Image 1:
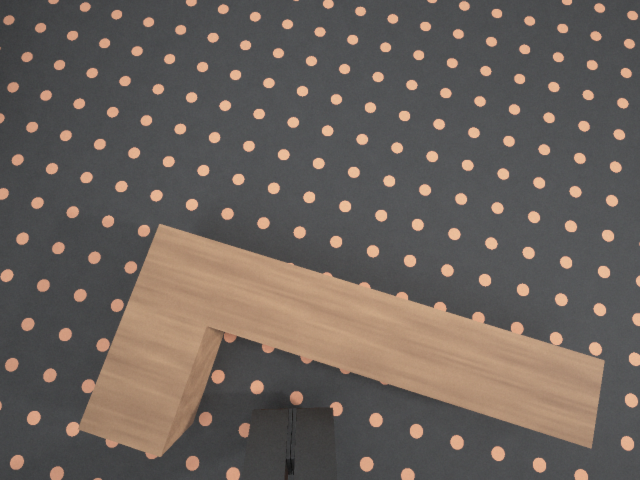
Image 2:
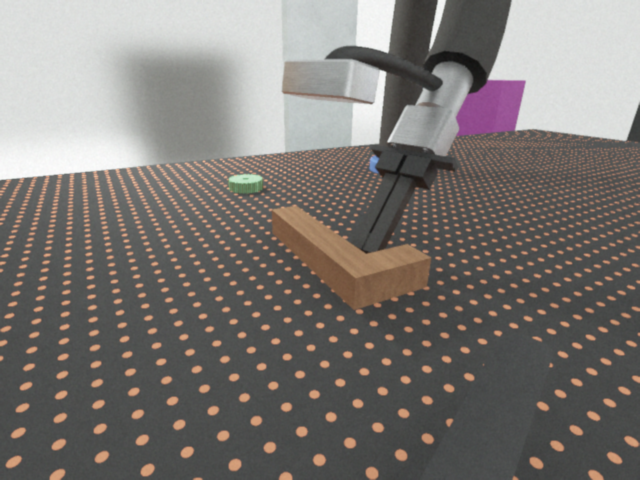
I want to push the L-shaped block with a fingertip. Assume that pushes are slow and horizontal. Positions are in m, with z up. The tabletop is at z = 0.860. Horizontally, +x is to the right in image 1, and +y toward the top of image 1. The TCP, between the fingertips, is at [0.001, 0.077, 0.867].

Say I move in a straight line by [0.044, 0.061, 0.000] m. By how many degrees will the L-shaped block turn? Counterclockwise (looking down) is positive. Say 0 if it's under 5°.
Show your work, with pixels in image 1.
The push goes from [293, 416] to [400, 257].
In image 1, it goes mostly up.
The center of mass is at [319, 334].
The push's line passes right of the center of mass.
Pushing up, right of the center of mass, turns it counterclockwise.
Answer: 19
